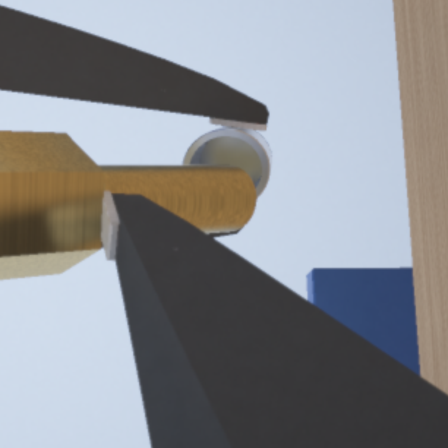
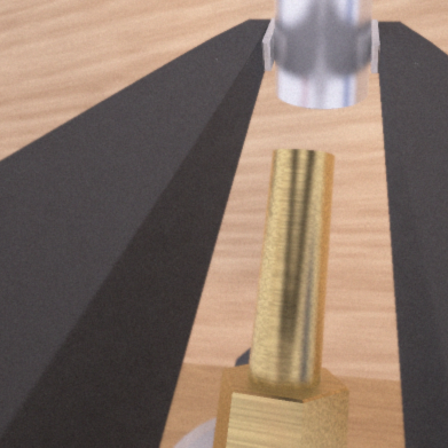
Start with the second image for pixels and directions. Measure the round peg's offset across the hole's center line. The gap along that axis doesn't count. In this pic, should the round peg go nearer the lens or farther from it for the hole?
Nearer
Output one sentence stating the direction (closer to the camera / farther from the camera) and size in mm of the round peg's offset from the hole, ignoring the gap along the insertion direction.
The round peg is 4 mm farther from the camera.
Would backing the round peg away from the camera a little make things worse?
Yes
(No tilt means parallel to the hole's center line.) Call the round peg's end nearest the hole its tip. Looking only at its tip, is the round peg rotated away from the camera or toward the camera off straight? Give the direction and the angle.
Away from the camera, 36°
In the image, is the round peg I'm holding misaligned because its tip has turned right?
Yes
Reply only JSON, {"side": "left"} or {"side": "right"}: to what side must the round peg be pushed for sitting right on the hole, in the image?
{"side": "right"}
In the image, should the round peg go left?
No
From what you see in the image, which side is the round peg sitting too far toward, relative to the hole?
The left
